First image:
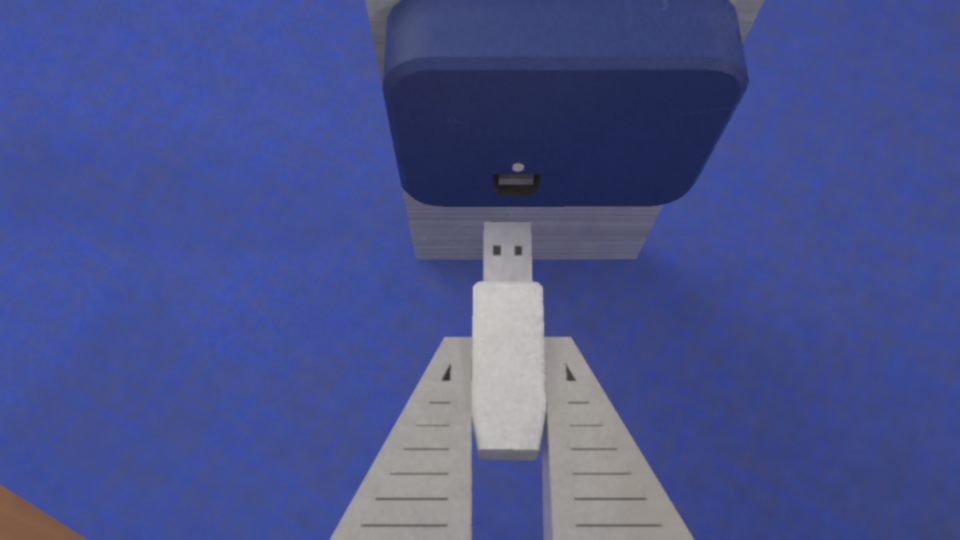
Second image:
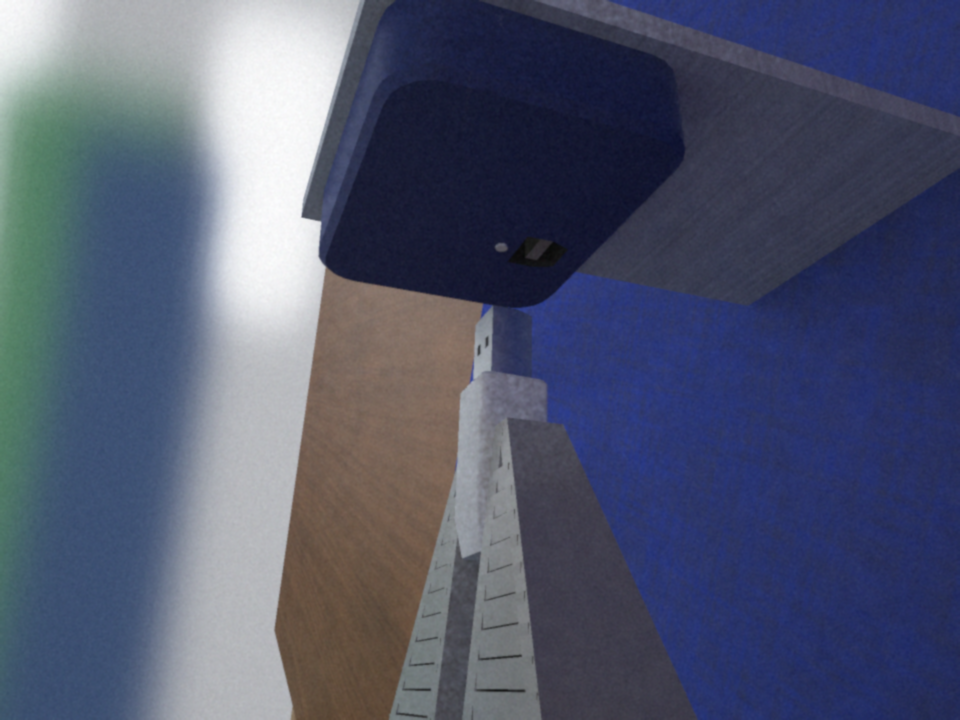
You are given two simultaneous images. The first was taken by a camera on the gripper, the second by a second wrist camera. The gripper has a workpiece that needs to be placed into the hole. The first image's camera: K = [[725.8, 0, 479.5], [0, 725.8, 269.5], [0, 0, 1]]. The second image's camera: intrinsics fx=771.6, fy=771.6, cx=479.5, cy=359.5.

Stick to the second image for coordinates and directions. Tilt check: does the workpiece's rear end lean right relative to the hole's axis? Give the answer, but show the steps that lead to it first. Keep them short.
Tip at (504, 318)
10 mm back along its center line: (503, 374)
If it were straight, that would be at (505, 374)
The difference has a component of 2.2 px left
At about 6.29 px/mm, that's 2.2 / 6.29 = 0.3 mm
Its rear end leans asin(0.3 / 10) = 2° that way, so its tip points right
Answer: no

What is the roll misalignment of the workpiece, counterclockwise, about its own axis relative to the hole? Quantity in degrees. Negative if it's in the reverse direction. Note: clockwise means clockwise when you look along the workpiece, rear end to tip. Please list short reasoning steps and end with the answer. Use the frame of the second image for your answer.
Across its tip, its midline runs from (484, 314) to (525, 322)
Matched to the hole, that would run from (484, 314) to (525, 322)
So it's rolled about 0°
Answer: 0

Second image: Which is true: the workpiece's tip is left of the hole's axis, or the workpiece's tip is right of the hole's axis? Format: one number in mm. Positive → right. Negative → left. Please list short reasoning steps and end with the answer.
Tip at (504, 318), hole at (538, 253)
Gap along the axis ≈ 12.1 mm
Pushed straight in, it lands at (503, 254)
Its miss has a component of 34.9 px left
Scale that way ≈ 5.89 px/mm
Offset = 34.9 / 5.89 = 5.9 mm
Answer: -5.9

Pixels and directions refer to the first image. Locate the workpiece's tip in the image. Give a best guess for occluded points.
(506, 230)

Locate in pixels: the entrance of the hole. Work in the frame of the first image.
(516, 185)

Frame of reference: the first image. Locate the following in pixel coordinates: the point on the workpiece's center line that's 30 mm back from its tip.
(507, 399)

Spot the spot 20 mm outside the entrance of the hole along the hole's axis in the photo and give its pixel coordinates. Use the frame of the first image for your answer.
(518, 284)

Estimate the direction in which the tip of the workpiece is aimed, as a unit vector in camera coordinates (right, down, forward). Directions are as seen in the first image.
[0.01, -0.91, 0.42]

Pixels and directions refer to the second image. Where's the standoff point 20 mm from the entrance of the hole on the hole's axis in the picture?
(542, 362)

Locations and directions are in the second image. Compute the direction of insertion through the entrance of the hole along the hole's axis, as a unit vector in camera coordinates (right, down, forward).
[0.00, -0.92, 0.39]

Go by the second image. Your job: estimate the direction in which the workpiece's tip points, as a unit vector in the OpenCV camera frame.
[0.03, -0.92, 0.39]

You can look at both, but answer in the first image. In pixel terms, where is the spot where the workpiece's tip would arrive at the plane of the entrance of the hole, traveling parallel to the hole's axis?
(505, 170)
